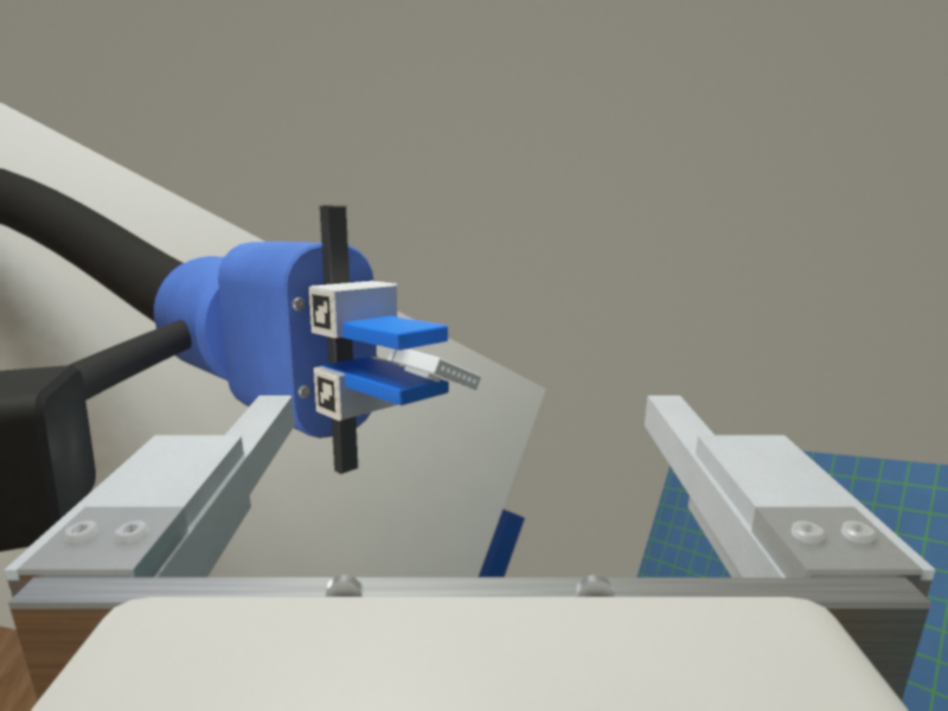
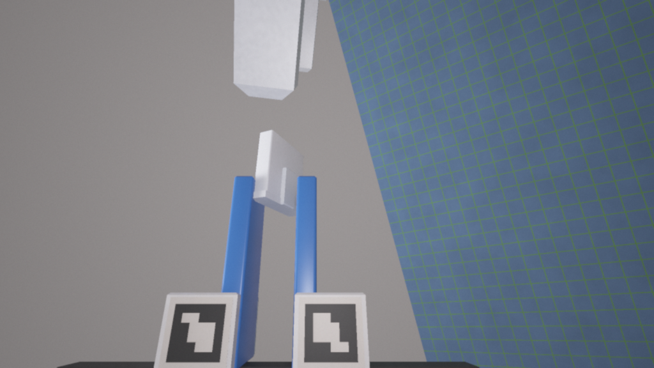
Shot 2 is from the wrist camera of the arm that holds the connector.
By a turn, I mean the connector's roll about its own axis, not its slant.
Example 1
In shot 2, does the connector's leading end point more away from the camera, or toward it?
Away
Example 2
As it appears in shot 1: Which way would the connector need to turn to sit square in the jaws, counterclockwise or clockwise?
Counterclockwise
